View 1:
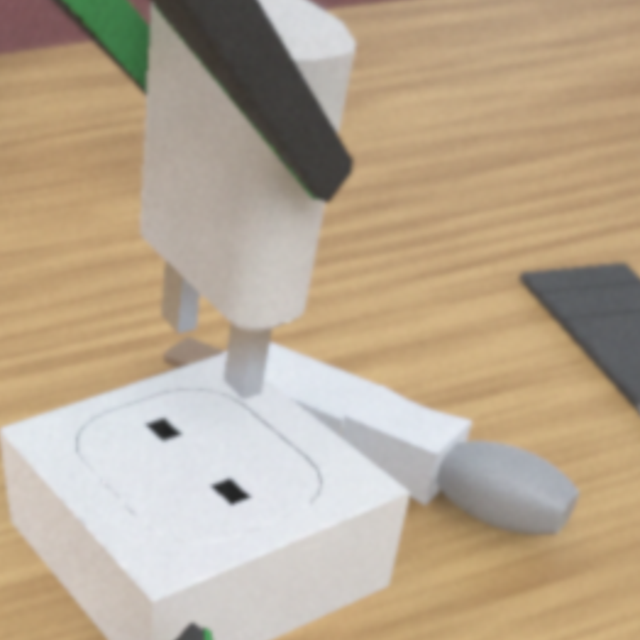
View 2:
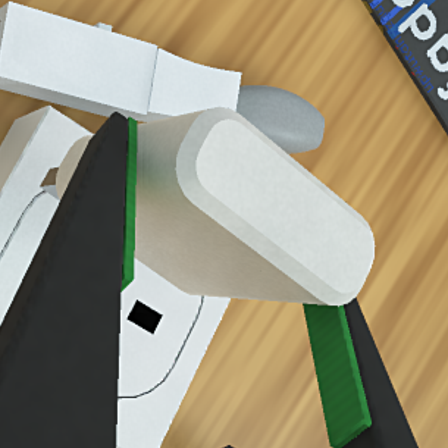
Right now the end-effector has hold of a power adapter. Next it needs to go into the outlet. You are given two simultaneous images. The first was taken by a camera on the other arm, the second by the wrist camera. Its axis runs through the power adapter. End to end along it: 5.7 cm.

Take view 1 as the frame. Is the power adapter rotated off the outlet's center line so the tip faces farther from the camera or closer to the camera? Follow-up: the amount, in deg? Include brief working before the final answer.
If it were straight, the power adapter would be seen about 60° from end-on
It's seen about 57° from end-on
Its rear end leans 60 - 57 = 3° closer to the camera, so its tip points farther from the camera
=> farther, 3°
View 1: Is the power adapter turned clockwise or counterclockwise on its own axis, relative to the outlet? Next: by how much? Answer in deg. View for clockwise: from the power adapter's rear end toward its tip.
clockwise, 2°
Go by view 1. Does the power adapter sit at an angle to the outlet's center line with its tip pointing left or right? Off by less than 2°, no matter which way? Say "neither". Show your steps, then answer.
Tip at (209, 355)
30 mm back along its center line: (228, 187)
If it were straight, that would be at (216, 182)
The difference has a component of 13.0 px right
At about 6.36 px/mm, that's 13.0 / 6.36 = 2.0 mm
Its rear end leans asin(2.0 / 30) = 4° that way, so its tip points left
=> left
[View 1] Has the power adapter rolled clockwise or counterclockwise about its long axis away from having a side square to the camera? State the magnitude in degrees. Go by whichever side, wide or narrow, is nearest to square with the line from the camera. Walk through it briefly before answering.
Across its tip, its midline runs from (199, 358) to (218, 353)
Square to the camera, that would run from (198, 354) to (220, 357)
So it's rolled about 35° counterclockwise
=> counterclockwise, 35°
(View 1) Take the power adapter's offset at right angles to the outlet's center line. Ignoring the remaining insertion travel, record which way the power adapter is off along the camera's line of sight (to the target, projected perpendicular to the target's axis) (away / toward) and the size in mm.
Away, 14.5 mm
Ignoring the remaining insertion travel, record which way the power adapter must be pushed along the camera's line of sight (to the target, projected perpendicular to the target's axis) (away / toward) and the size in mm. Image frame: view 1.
Toward, 14.5 mm
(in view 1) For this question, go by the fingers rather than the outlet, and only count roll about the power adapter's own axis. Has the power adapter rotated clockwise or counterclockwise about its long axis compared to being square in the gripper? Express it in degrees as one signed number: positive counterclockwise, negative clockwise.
-2
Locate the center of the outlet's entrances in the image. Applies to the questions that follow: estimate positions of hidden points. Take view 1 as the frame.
(195, 459)
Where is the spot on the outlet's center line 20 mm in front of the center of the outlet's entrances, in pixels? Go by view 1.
(199, 357)
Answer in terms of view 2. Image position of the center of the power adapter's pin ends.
(102, 219)
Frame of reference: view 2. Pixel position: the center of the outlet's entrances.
(101, 291)
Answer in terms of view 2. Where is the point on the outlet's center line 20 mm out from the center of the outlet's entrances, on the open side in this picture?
(143, 293)
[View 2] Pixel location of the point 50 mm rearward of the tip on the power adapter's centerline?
(261, 210)
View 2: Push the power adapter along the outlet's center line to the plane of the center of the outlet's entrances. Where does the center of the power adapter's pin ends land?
(78, 222)
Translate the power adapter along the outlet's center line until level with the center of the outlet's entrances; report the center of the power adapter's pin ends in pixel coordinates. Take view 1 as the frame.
(206, 414)
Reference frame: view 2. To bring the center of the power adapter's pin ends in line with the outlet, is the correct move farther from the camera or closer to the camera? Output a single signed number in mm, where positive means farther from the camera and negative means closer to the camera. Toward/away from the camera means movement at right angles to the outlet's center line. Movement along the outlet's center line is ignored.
4.5
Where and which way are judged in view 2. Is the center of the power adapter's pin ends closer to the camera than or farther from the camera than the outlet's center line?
closer
